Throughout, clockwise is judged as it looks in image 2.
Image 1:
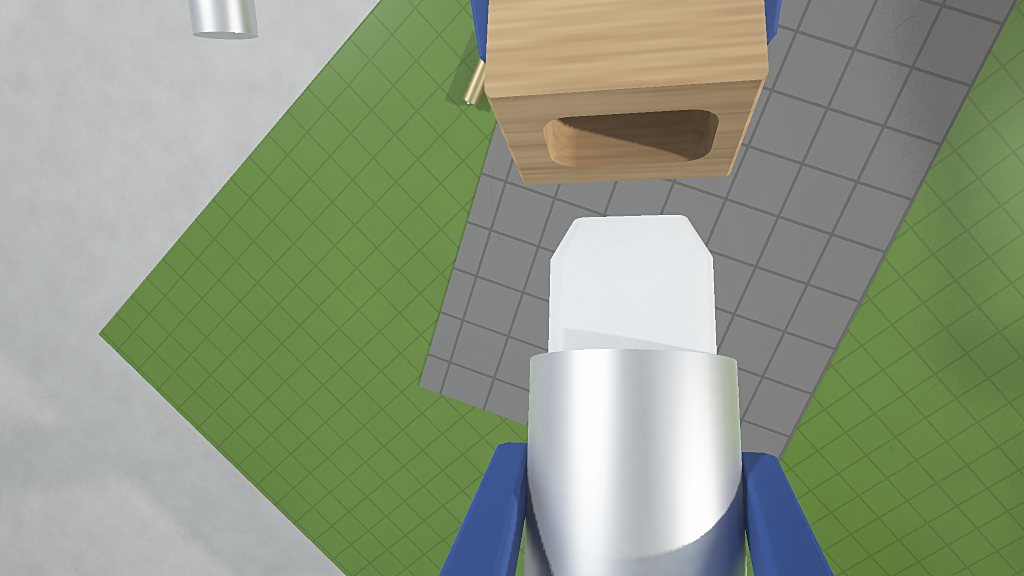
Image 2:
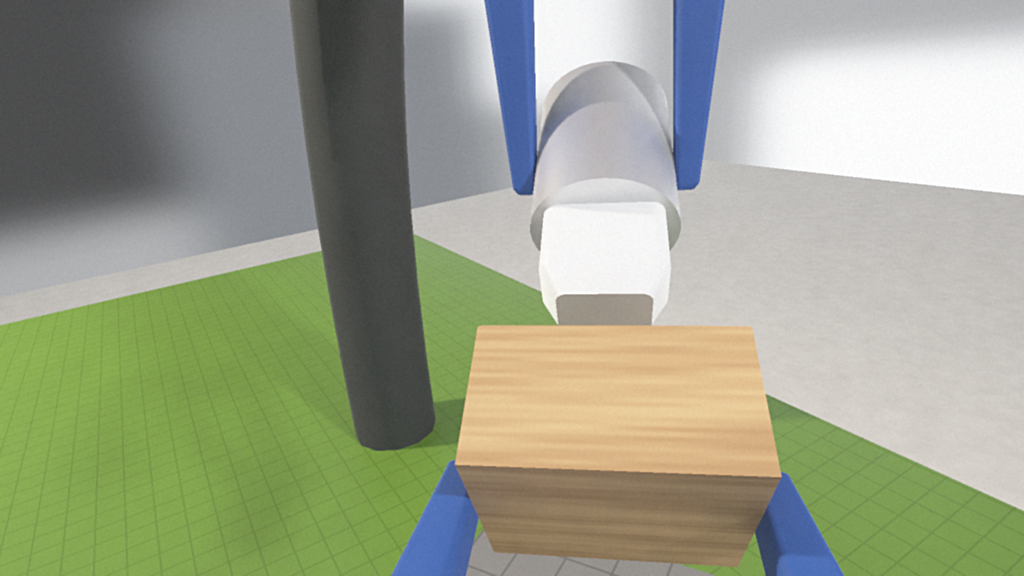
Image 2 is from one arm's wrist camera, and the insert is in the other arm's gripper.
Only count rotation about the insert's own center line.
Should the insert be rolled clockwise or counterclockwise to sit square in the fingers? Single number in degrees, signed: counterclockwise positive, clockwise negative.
0.0

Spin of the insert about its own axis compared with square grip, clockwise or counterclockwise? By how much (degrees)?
0.0 degrees
